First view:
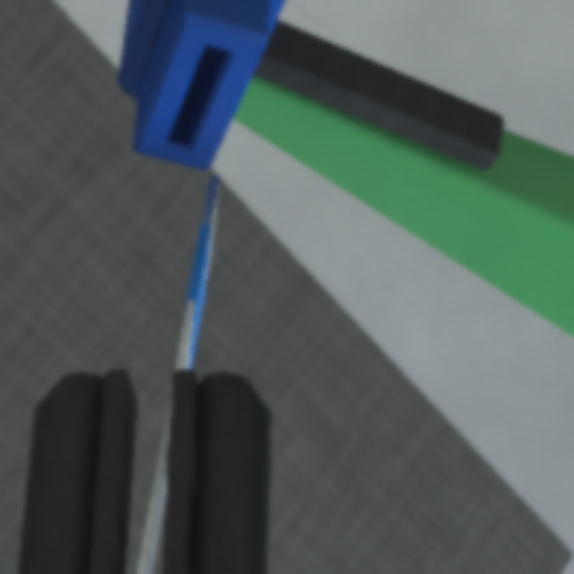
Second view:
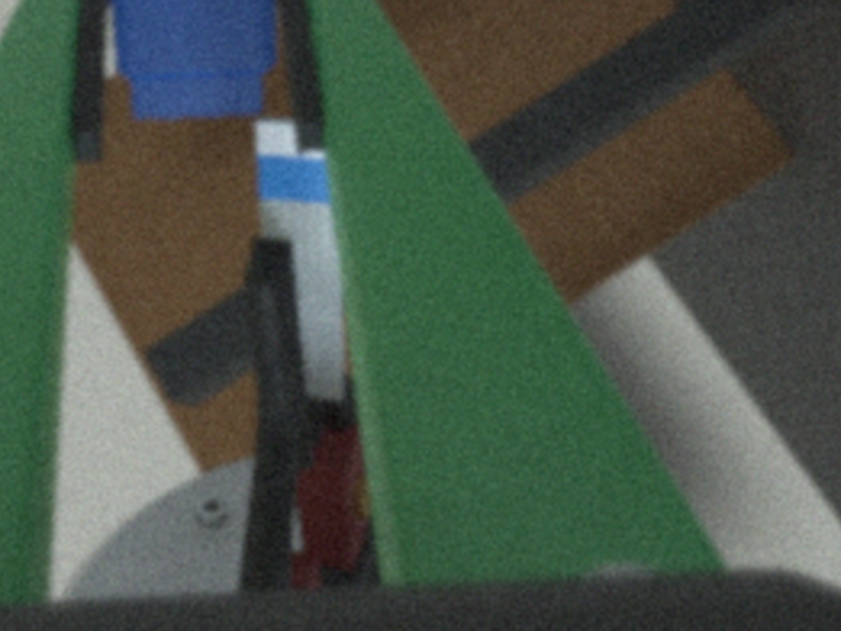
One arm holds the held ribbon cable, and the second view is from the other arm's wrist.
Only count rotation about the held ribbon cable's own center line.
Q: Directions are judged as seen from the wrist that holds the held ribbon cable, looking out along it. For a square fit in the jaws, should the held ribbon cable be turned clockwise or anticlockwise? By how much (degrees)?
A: 8 degrees anticlockwise
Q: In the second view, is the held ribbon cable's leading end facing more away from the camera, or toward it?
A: Toward
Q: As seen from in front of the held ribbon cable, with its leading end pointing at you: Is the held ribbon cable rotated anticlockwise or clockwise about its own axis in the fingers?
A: Anticlockwise
